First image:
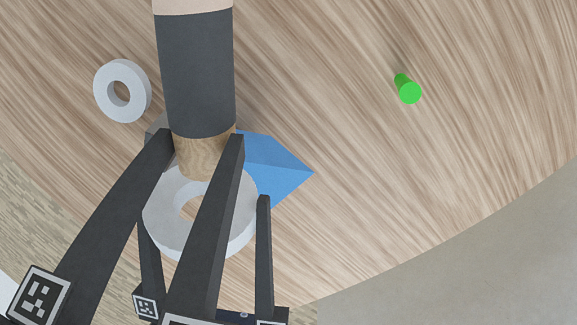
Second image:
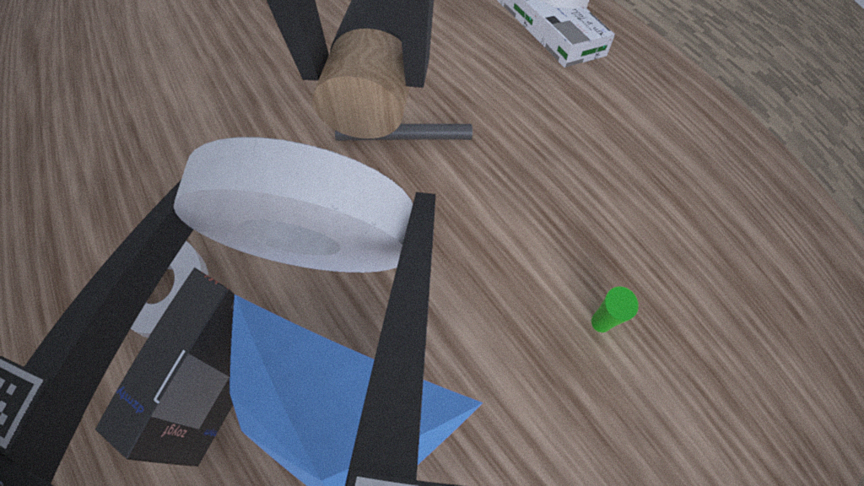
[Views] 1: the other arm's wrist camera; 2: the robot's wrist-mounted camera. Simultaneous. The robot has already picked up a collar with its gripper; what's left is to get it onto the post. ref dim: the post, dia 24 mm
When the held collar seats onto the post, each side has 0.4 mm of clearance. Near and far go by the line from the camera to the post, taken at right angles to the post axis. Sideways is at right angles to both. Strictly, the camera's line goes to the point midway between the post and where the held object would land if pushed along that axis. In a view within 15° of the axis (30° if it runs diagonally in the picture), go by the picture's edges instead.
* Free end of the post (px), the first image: [207, 162]
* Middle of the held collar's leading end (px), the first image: [198, 199]
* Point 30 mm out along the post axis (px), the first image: [216, 214]
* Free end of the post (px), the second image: [356, 109]
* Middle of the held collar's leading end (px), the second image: [298, 195]
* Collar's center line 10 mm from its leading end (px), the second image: [289, 234]
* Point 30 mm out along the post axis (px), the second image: [327, 209]
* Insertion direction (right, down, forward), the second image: [0.13, -0.88, 0.45]
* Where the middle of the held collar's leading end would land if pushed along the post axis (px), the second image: [325, 116]
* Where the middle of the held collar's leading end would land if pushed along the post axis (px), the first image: [189, 155]
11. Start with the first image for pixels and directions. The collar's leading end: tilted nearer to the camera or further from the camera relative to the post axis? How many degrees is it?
7 deg nearer
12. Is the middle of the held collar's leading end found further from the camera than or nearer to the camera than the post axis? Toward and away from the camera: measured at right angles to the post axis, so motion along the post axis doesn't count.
Further
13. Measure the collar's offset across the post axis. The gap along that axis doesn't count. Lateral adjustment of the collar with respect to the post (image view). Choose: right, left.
Right
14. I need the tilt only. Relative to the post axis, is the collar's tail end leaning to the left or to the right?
Right
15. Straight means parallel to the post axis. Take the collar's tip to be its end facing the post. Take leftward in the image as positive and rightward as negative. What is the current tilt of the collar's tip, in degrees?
4°
